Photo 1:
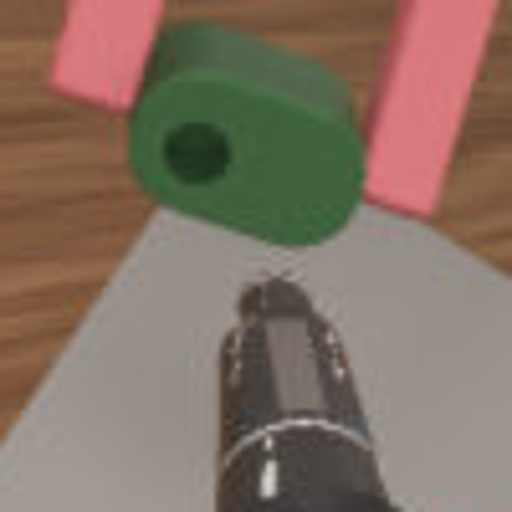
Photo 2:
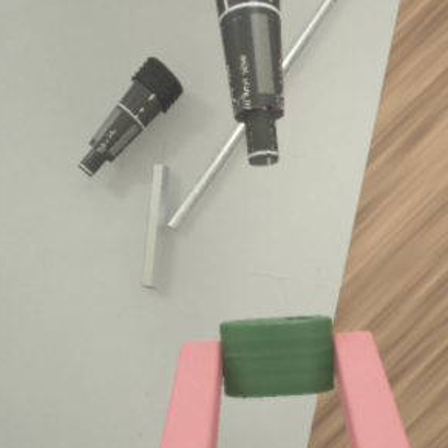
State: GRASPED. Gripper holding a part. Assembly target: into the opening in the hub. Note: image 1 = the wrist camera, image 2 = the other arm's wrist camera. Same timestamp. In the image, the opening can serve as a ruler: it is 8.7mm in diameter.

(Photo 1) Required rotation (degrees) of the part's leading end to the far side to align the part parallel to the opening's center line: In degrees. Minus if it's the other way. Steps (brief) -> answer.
If it were straight, the part would be seen about 27° from end-on
It's seen about 30° from end-on
Its tail end leans 30 - 27 = 3° to the far side, so its leading end points to the near side
So: 3
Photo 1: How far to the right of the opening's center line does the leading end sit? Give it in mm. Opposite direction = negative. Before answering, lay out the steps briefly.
Leading end at (273, 302), opening at (197, 153)
Gap along the axis ≈ 42.3 mm
Pushed straight in, it lands at (258, 151)
Its miss has a component of 61.5 px right
Scale that way ≈ 7.68 px/mm
Offset = 61.5 / 7.68 = 8.0 mm
So: 8.0
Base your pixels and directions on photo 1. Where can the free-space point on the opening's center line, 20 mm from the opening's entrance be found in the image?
(198, 219)
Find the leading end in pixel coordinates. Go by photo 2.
(263, 162)
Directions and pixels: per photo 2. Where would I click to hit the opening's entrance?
(299, 318)
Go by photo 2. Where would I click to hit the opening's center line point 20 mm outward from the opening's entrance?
(295, 246)
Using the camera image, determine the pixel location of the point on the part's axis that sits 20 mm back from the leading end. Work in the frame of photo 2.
(256, 84)
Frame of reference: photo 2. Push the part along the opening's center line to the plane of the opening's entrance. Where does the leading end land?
(273, 320)
